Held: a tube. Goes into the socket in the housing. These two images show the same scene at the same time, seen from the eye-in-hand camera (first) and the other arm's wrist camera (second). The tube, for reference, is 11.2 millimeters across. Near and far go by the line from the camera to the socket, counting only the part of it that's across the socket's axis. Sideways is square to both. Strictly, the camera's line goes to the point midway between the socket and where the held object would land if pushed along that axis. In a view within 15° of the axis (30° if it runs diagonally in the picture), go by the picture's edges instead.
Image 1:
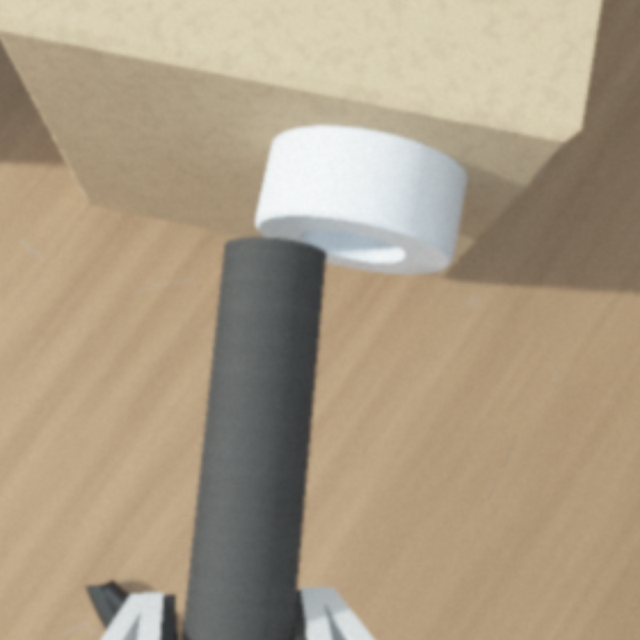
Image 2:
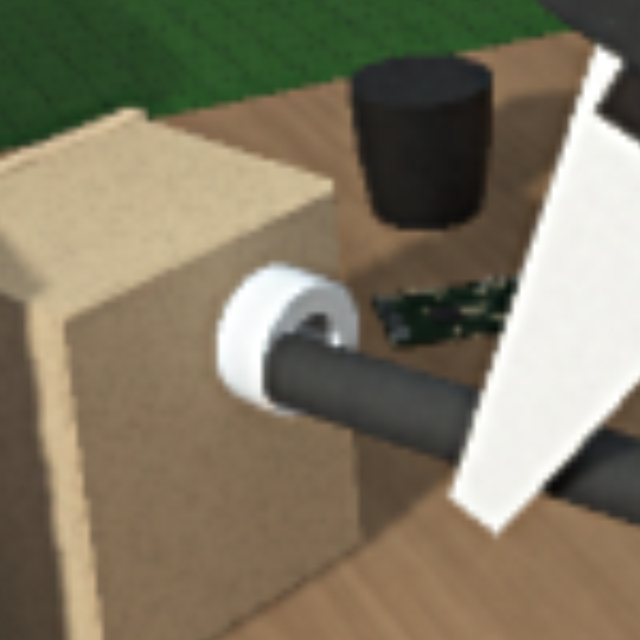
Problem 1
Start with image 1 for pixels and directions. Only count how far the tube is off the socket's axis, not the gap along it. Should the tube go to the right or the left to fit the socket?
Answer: It should go to the right.
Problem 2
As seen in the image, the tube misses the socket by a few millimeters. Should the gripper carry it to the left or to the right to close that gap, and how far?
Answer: To the right, 8.1 mm
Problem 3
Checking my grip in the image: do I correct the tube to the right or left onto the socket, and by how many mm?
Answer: Right, 8.1 mm
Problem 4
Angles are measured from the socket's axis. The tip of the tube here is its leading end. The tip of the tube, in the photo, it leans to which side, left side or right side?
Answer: left
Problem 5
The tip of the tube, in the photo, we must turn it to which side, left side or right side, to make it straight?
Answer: right
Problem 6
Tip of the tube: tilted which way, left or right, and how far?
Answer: 6° to the left
